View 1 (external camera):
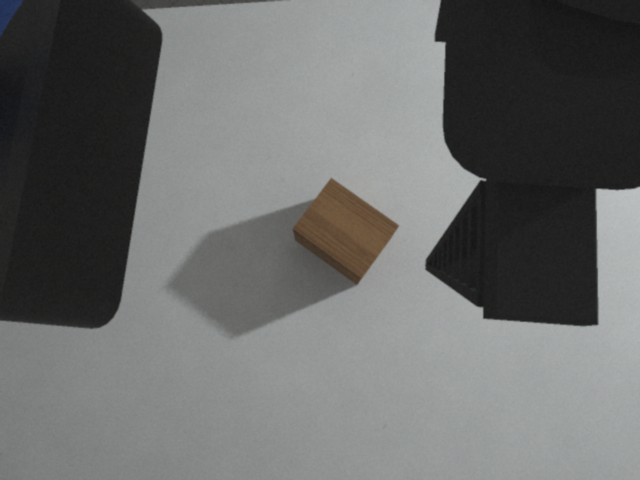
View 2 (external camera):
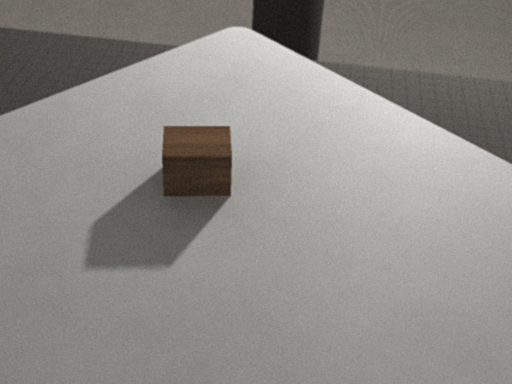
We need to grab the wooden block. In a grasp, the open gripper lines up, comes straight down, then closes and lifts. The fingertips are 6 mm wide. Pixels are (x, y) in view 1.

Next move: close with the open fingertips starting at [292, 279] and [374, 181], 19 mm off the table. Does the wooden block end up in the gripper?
Yes.
